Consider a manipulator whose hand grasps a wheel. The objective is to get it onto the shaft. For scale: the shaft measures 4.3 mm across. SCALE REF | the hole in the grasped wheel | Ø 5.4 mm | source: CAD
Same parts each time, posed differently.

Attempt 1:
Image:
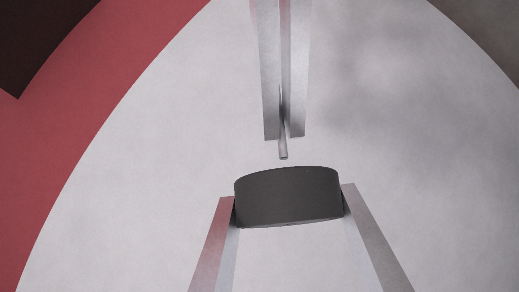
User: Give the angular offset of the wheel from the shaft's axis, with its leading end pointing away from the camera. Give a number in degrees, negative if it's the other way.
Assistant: 0
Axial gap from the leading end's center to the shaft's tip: 9.6 mm

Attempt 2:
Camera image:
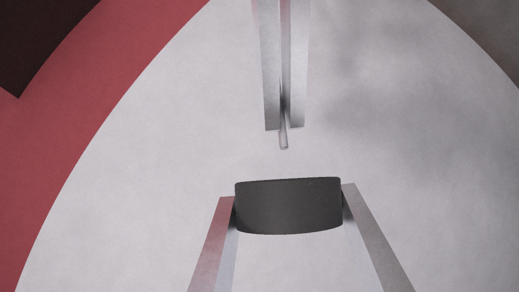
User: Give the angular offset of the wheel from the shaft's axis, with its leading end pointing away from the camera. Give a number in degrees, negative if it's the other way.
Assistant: -9
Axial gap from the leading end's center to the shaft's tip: 15.8 mm

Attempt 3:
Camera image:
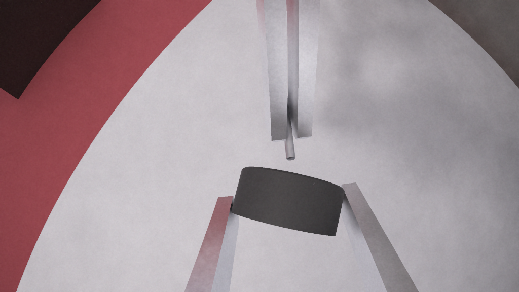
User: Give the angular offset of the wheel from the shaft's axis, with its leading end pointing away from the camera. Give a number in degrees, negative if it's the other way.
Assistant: -4
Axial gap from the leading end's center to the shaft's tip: 9.7 mm

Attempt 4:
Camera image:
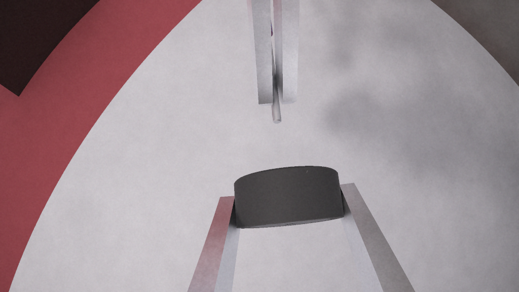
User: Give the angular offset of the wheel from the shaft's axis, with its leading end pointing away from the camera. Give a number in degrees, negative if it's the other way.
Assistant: 0
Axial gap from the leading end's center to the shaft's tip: 27.9 mm

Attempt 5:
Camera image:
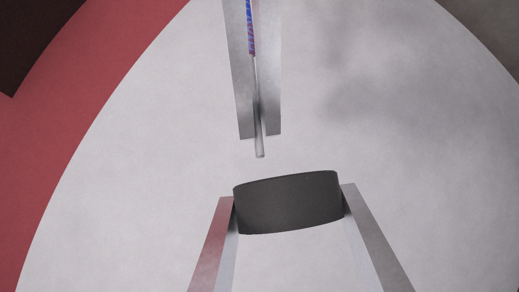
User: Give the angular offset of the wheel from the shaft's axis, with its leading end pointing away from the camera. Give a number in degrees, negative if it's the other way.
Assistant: -4
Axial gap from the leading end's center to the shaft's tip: 12.0 mm

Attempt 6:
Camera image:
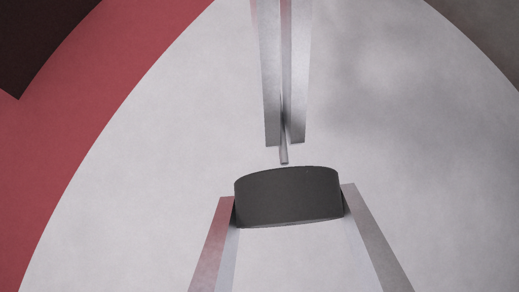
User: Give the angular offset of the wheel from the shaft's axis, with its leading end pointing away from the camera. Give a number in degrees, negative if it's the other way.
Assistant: 0
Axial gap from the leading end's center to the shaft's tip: 8.0 mm
